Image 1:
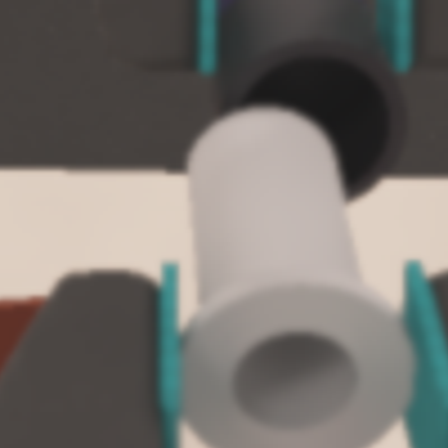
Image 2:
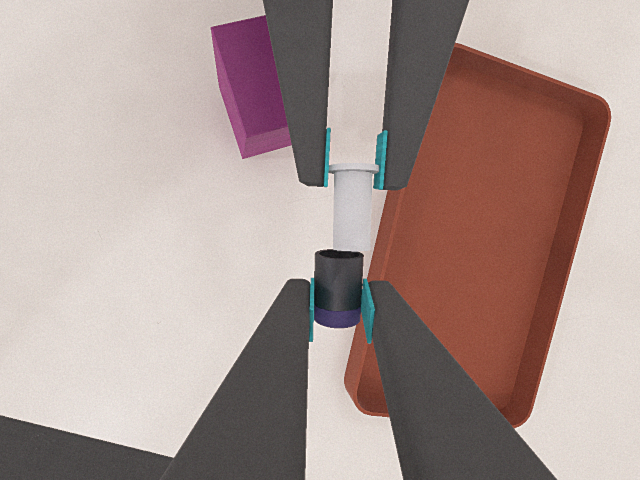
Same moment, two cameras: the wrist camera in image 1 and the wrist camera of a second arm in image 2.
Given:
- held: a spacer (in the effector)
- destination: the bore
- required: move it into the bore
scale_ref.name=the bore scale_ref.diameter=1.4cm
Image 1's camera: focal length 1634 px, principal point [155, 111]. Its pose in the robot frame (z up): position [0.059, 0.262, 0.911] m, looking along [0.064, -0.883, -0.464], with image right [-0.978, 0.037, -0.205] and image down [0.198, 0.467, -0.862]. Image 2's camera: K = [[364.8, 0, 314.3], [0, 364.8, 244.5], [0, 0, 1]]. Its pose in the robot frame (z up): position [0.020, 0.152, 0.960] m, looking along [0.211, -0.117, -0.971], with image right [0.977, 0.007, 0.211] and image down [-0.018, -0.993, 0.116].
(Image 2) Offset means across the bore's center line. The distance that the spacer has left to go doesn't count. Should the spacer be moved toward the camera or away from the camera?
toward the camera
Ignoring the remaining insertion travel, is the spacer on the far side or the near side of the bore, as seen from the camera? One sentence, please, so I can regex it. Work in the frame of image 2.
It is on the far side.
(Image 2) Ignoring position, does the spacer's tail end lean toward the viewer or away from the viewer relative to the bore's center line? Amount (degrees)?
6° away
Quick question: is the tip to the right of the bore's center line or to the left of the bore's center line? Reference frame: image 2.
right
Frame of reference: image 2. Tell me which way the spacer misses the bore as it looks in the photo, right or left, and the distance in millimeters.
Right, 4.2 millimeters
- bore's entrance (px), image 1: [313, 127]
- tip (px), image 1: [261, 173]
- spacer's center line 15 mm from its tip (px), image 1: [276, 270]
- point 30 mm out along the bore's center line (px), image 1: [357, 294]
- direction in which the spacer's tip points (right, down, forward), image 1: [-0.03, -0.50, 0.87]
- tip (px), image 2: [351, 249]
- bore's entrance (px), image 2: [339, 253]
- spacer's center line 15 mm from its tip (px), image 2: [352, 207]
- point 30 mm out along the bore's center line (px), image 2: [342, 165]
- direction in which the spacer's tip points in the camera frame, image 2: [-0.01, 1.00, 0.08]
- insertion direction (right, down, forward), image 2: [-0.02, 0.98, 0.20]
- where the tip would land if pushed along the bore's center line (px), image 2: [351, 251]
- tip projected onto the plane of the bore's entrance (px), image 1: [260, 169]
